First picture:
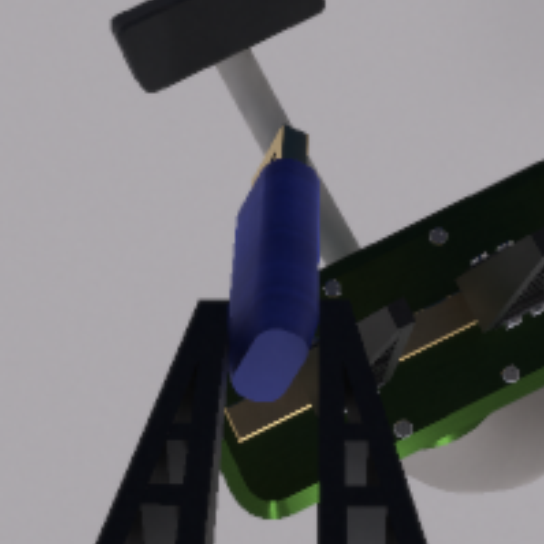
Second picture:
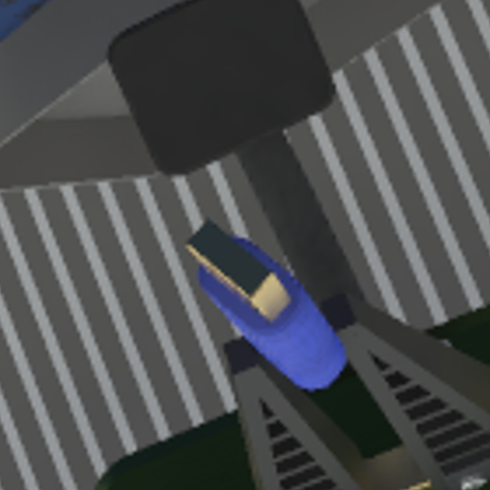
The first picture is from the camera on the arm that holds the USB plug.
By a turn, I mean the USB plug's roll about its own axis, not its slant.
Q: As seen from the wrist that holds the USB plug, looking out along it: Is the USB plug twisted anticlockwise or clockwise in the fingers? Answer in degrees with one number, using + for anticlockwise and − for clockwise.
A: -26.3
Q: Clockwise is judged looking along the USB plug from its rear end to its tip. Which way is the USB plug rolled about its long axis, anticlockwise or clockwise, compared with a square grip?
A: Clockwise
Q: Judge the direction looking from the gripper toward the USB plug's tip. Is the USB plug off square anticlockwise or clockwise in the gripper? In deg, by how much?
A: Clockwise, 26.3°
